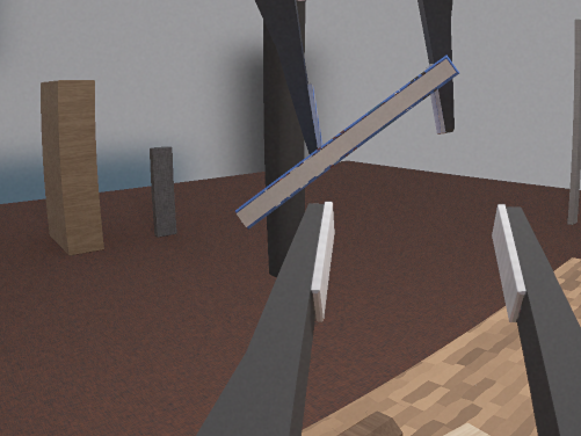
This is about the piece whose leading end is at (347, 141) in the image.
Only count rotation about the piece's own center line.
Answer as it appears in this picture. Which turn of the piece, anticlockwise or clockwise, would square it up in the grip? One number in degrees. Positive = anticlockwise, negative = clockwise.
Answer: -27
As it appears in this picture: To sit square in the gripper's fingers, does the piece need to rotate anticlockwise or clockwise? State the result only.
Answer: clockwise
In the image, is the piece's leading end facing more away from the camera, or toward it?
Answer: toward
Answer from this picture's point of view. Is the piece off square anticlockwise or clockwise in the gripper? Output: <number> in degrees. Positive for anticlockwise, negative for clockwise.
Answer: 27
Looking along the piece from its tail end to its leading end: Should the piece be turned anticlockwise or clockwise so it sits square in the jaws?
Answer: anticlockwise
